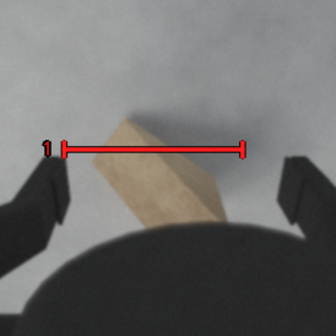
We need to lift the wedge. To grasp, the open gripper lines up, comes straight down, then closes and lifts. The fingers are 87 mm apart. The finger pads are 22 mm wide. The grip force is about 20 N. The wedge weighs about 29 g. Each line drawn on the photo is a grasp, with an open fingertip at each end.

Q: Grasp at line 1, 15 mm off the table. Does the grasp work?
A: No
